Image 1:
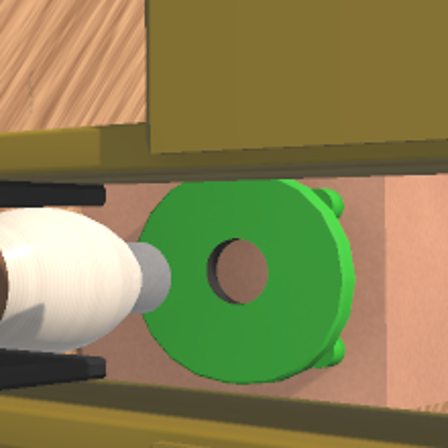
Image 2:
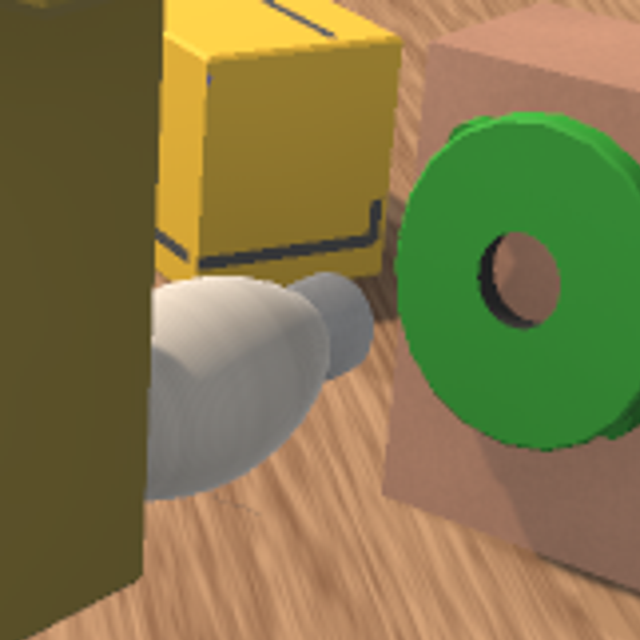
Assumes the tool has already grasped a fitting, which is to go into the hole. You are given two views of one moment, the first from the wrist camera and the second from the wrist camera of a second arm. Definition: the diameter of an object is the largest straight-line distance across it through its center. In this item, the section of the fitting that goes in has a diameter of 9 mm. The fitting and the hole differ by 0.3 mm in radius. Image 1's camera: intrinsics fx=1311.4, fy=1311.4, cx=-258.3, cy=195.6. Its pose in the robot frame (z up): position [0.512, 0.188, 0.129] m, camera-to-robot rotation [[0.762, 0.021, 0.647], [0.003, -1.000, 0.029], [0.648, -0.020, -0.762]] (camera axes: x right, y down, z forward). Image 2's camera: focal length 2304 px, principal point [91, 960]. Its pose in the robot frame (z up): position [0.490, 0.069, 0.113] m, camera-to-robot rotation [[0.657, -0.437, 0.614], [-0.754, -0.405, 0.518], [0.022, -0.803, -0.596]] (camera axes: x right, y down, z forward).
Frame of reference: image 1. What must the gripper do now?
Shift the fitting 0.0047 m farther from the camera. Then slide it straight in.
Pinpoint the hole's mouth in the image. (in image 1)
[236, 271]
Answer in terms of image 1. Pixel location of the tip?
[140, 277]
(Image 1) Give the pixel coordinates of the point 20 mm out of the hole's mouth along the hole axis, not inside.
[159, 273]
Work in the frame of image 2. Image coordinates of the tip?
[334, 321]
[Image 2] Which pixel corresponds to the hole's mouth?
[518, 281]
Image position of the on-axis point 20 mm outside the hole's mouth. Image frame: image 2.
[403, 336]
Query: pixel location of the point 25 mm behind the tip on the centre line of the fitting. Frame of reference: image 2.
[157, 402]
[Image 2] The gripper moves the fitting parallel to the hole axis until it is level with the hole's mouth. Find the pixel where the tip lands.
[525, 234]
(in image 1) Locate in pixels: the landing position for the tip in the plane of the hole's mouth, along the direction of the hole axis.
[267, 273]
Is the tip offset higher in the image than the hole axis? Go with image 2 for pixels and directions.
yes
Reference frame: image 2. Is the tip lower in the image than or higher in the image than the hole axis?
higher
